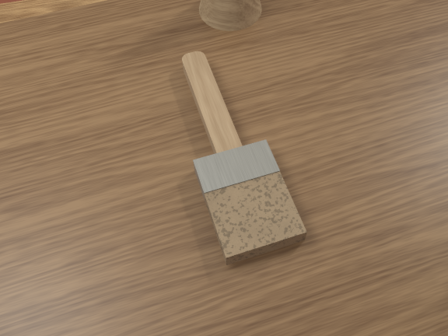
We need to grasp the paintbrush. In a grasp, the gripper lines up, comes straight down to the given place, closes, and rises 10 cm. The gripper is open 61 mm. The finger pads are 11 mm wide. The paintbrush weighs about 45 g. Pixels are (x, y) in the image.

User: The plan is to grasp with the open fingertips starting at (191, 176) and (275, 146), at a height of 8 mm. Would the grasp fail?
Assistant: No
